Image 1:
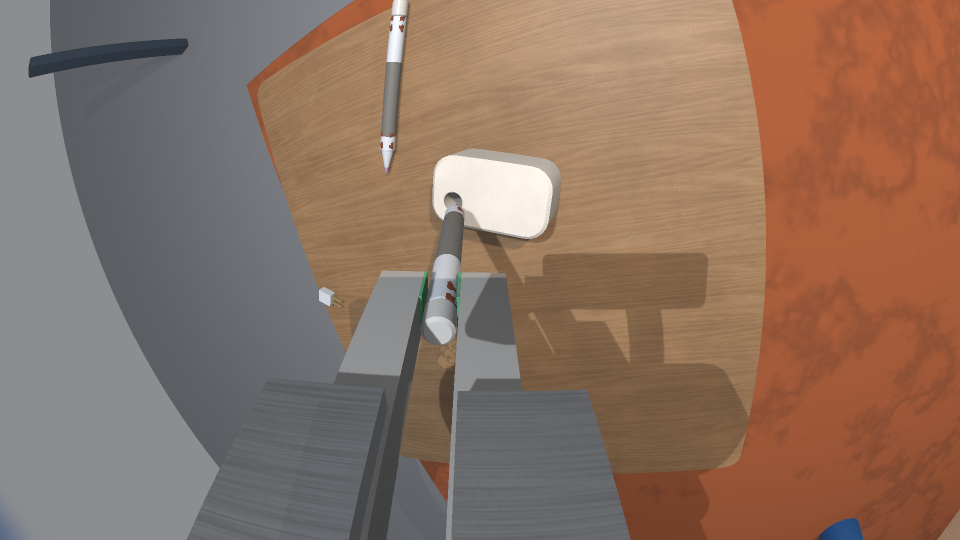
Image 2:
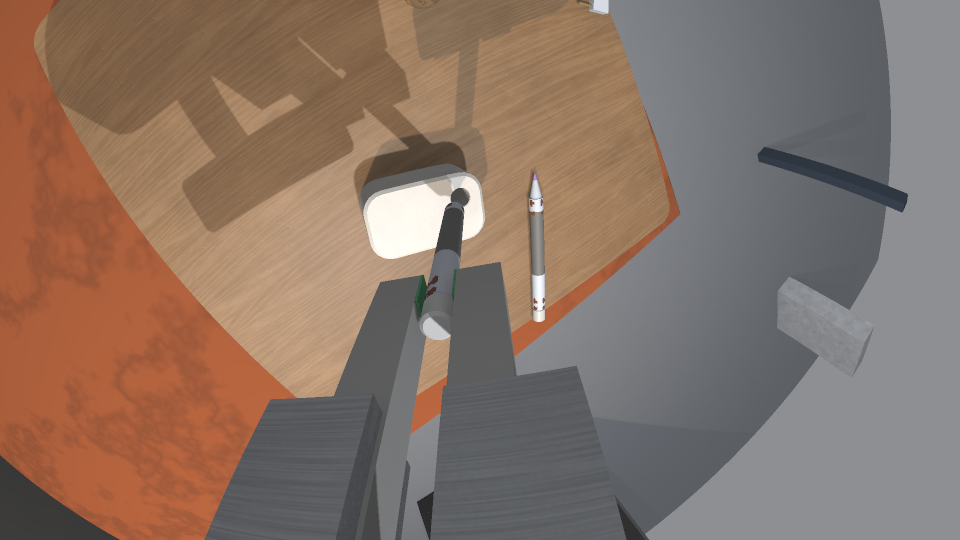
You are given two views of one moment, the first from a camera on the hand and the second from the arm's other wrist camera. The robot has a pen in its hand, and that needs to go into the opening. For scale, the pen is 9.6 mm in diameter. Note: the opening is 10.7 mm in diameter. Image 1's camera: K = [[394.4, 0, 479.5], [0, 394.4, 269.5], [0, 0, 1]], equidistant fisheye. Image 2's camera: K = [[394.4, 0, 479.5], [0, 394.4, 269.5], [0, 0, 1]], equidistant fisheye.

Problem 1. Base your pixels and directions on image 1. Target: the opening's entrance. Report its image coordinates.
[452, 202]
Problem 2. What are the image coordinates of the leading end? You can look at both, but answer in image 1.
[456, 204]
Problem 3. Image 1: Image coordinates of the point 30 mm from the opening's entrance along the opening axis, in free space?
[427, 217]
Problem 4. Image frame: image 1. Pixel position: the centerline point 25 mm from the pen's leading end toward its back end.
[453, 221]
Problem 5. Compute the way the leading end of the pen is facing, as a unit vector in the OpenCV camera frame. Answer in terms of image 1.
[-0.01, -0.45, 0.89]
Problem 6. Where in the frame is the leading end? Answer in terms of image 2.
[456, 201]
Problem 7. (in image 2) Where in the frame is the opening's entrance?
[460, 197]
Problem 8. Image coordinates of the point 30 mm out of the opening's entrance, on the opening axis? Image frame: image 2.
[480, 212]
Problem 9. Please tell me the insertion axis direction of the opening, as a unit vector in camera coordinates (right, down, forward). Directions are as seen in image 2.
[-0.35, -0.39, 0.85]
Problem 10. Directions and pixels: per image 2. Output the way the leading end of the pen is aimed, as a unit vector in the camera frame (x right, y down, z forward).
[-0.01, -0.45, 0.89]
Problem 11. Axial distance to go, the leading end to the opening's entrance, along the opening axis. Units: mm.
4.3 mm
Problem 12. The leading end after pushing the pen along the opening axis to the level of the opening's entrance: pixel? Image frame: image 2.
[453, 199]
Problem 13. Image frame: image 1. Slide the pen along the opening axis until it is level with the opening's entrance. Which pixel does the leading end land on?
[459, 202]
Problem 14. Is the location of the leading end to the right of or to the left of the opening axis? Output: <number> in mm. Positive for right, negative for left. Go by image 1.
3.9
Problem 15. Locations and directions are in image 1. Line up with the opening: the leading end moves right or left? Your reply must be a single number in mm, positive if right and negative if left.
-3.9
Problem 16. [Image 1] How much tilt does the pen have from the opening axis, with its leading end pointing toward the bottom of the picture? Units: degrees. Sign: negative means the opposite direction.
-2
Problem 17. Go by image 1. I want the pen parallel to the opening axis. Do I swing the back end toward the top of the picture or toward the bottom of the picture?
up
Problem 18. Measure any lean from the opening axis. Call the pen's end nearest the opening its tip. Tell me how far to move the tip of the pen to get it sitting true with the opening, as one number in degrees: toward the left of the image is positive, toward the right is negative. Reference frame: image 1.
-20°
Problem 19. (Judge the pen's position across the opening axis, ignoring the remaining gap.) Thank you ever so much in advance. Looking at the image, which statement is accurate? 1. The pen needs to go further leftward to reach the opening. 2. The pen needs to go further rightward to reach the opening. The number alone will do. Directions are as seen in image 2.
2
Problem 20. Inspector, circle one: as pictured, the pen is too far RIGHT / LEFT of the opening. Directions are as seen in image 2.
Left
